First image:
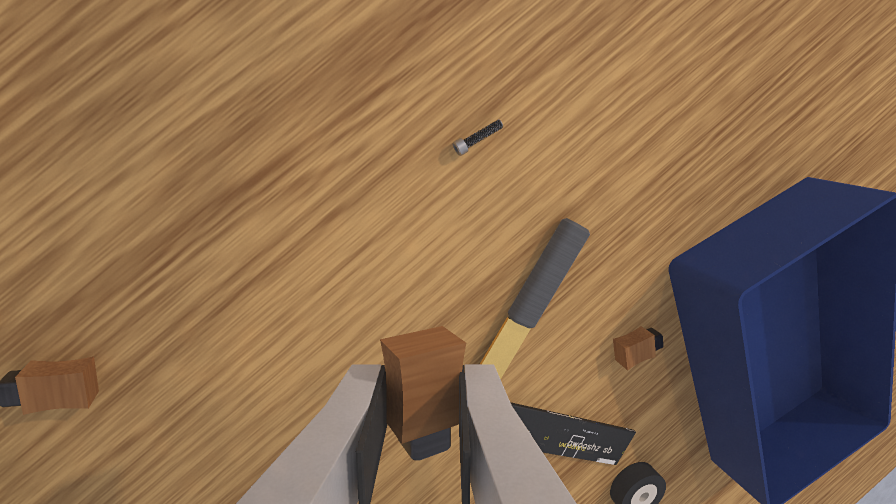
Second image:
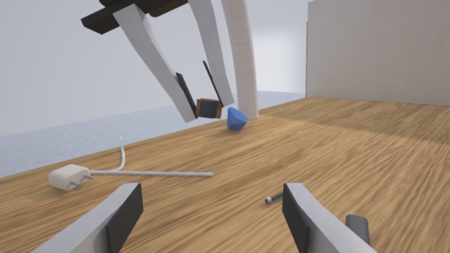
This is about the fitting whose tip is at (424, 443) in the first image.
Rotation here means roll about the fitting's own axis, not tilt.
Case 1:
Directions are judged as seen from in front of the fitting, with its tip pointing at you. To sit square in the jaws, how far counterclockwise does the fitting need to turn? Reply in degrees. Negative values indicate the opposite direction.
29.2
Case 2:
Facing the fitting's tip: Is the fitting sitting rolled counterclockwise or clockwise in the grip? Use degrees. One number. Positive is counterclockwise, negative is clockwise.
-29.2
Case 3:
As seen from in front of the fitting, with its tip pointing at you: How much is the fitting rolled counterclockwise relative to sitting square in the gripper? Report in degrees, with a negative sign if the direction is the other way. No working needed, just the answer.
-29.2
